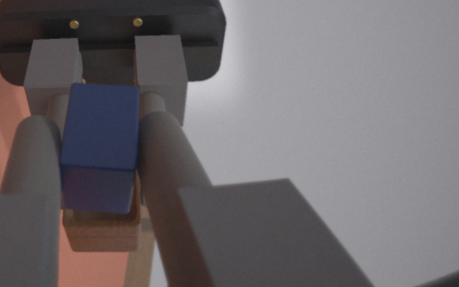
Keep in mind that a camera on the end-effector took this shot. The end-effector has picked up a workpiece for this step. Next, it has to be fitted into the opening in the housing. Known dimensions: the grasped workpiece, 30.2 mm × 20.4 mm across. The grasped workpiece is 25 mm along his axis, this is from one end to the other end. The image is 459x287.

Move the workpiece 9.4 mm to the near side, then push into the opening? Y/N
No. That move goes the wrong way. Tilt the workpiece's back end 5 degrees left, pivoting on its leading end. Twist it 3 degrees counterclockwise, as seen from its back end. Shift the workpiece 9.4 mm to the far side. Then slide it straight in.

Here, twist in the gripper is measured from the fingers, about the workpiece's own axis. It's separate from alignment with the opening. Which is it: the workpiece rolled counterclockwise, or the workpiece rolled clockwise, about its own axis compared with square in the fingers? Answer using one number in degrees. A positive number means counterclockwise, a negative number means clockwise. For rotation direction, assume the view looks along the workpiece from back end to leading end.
-8

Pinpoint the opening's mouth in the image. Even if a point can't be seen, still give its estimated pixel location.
(102, 180)

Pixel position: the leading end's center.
(99, 170)

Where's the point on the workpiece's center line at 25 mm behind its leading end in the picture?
(101, 123)

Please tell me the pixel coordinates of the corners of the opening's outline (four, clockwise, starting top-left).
(75, 146), (130, 145), (131, 218), (71, 218)

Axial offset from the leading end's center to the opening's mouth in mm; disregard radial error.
24.3 mm

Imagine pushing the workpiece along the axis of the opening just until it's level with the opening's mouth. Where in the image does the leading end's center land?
(103, 202)
